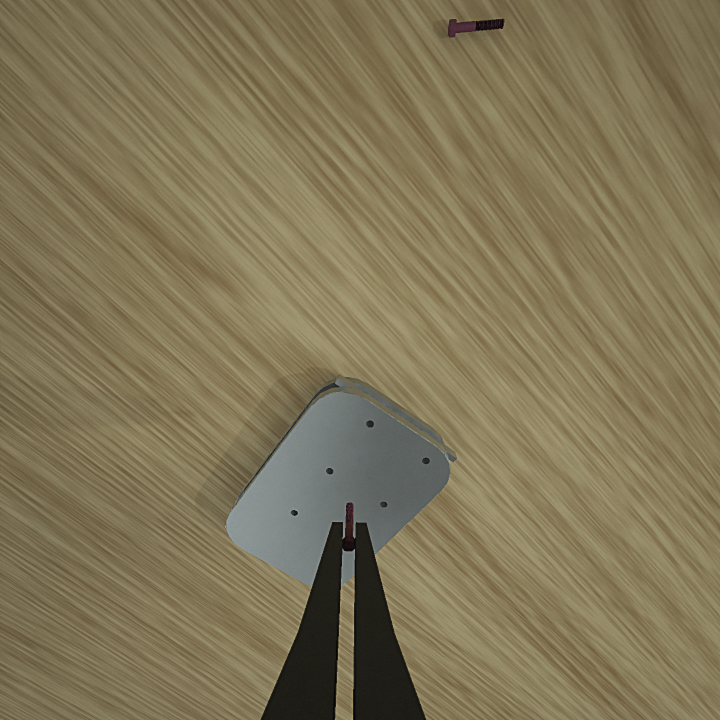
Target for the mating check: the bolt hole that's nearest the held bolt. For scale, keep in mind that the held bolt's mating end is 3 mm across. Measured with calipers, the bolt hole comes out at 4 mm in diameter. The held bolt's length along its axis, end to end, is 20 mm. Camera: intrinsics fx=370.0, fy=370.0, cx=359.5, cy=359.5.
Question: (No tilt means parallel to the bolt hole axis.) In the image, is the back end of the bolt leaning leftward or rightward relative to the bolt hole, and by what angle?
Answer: Rightward, 4.1°
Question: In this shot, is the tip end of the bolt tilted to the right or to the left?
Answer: It's tilted to the left.
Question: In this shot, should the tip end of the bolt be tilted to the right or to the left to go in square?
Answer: It should be tilted to the right.
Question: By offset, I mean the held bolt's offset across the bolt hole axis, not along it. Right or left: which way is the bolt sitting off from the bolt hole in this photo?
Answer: left
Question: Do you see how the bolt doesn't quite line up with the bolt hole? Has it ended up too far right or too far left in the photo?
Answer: It's ended up too far left.
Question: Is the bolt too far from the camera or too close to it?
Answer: Too far from the camera, by 10 mm.
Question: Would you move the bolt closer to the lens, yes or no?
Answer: Yes
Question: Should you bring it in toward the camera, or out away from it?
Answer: In toward the camera
